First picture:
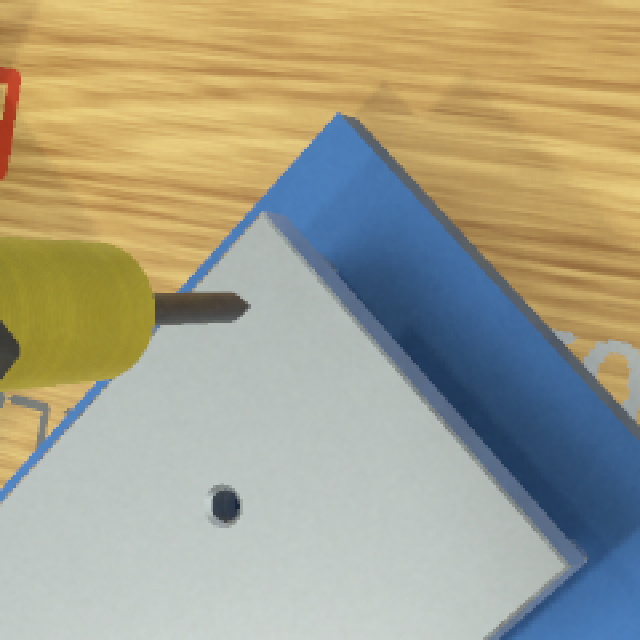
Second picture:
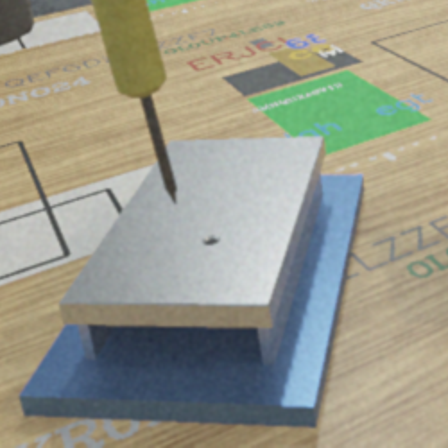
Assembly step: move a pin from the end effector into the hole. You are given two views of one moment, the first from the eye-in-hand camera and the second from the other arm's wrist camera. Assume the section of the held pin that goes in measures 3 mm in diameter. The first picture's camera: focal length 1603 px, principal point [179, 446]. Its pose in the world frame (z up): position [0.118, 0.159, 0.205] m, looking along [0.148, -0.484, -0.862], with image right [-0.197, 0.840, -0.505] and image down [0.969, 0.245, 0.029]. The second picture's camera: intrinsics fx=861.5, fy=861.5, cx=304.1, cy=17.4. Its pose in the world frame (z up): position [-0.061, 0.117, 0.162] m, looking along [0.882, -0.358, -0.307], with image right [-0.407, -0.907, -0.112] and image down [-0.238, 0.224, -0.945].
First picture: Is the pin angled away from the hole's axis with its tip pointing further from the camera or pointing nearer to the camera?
further
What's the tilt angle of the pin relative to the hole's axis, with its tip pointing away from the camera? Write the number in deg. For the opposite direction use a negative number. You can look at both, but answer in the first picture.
4
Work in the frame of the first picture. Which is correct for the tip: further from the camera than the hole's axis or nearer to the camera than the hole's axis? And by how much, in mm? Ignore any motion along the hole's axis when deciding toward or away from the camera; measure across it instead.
nearer, 20 mm
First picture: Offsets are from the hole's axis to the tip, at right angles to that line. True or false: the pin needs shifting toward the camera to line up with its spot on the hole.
False
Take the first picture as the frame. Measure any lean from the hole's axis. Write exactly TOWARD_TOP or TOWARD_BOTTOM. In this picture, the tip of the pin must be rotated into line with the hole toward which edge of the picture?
TOWARD_BOTTOM
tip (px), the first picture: [248, 306]
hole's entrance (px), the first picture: [222, 506]
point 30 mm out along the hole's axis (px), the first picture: [91, 523]
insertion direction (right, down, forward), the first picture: [0.51, -0.03, 0.86]
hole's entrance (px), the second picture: [211, 240]
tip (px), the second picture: [175, 204]
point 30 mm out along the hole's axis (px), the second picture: [195, 146]
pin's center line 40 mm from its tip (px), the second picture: [133, 53]
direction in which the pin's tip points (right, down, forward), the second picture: [0.20, 0.94, 0.29]
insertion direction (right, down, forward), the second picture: [0.11, 0.95, 0.31]
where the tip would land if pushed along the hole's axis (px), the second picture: [194, 306]
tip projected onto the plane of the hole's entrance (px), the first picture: [364, 317]
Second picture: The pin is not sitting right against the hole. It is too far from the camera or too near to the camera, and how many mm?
Too near to the camera, by 29 mm.
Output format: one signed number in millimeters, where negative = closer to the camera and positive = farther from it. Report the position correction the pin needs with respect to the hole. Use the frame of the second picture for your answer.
29
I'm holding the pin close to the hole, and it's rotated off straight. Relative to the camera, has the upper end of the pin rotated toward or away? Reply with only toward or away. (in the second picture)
away
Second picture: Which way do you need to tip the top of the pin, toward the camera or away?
toward
